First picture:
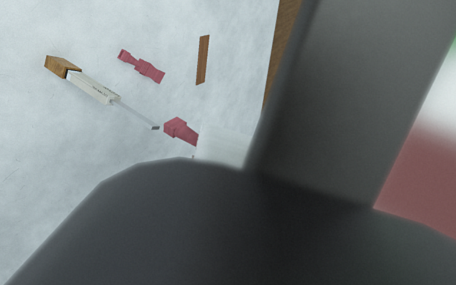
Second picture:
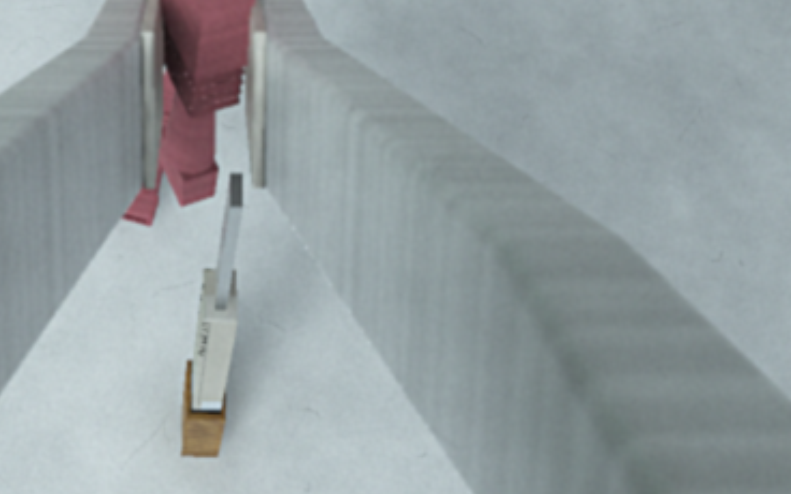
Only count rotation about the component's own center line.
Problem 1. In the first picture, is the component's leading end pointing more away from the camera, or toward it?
Away

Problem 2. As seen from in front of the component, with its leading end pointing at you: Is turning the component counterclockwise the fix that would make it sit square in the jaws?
Yes
